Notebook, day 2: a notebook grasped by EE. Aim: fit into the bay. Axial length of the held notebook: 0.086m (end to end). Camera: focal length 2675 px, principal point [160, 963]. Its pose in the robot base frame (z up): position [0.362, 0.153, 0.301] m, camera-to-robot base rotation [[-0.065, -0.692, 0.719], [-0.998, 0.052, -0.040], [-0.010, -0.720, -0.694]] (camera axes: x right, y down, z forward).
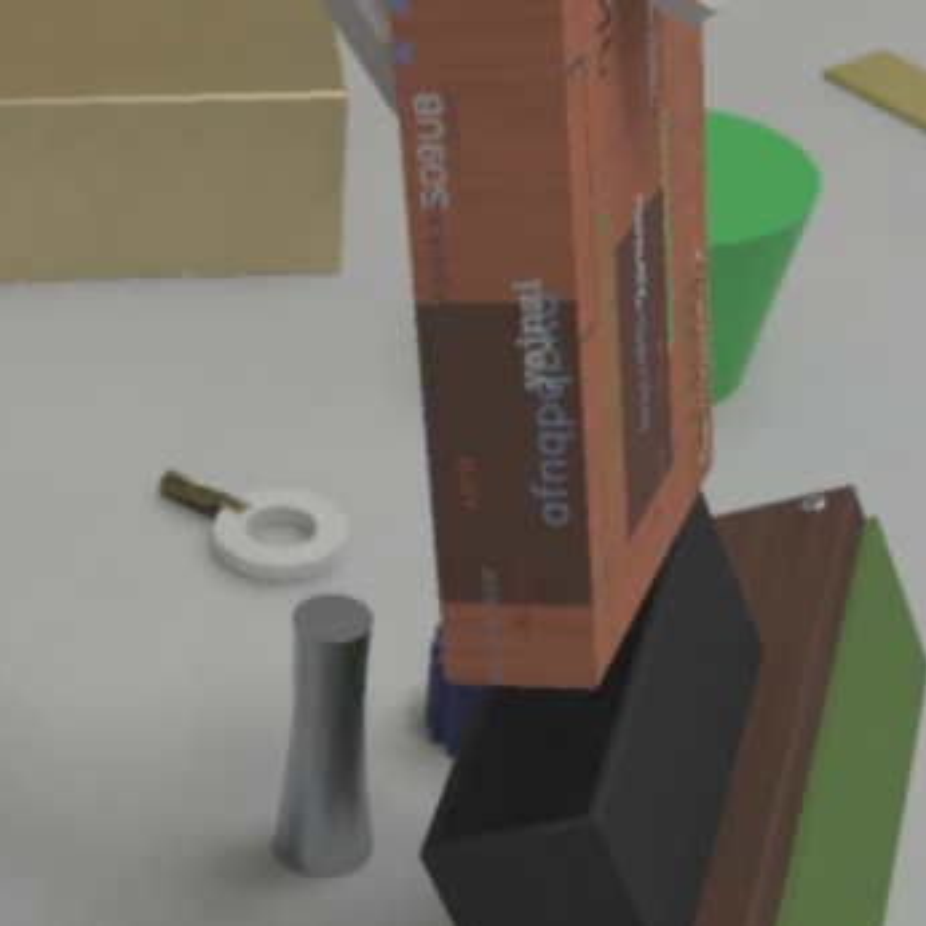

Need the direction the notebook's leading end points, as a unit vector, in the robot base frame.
[-0.24, -0.11, -0.97]

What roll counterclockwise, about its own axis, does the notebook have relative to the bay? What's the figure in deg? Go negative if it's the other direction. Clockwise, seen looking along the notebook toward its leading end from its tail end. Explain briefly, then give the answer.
Across its leading end, its midline runs from [524, 567] to [654, 570]
Matched to the bay, that would run from [524, 567] to [654, 570]
So it's rolled about 0°
=> 0

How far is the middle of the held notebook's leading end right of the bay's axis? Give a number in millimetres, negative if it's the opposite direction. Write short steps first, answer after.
Leading end at [589, 569], bay at [566, 657]
Gap along the axis ≈ 15.0 mm
Pushed straight in, it lands at [627, 660]
Its miss has a component of 55.5 px right
Scale that way ≈ 7.56 px/mm
Offset = 55.5 / 7.56 = 7.3 mm
=> 7.3

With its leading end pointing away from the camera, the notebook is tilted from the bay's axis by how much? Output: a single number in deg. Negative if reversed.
-4

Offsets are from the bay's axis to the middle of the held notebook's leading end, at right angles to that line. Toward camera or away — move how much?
7.4 mm away from the camera.

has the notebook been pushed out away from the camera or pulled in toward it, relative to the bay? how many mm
pulled in toward the camera, 7.4 mm

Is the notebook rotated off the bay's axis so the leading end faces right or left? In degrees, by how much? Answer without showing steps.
left, 18 degrees

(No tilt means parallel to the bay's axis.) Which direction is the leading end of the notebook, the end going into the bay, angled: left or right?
left

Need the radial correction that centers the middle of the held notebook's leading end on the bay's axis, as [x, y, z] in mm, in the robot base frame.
[6.7, 6.7, -4.3]

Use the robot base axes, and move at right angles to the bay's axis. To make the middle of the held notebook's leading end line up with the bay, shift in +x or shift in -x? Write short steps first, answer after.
Move right ≈ -7.3 mm, along [0.07, -0.91, 0.40]
Move away from the camera ≈ 7.4 mm, along [0.98, 0.00, -0.18]
x: -7.3 × 0.07 + 7.4 × 0.98 = 6.7 mm
=> +x

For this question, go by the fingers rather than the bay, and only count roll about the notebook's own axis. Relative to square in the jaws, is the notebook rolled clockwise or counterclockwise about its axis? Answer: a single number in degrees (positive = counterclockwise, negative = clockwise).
6
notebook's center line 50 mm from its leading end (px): [569, 186]
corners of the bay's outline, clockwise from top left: [551, 526], [682, 495], [583, 813], [436, 839]
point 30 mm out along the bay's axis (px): [485, 474]
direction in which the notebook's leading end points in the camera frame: [0.13, 0.85, 0.51]
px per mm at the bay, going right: 7.5
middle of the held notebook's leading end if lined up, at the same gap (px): [526, 568]
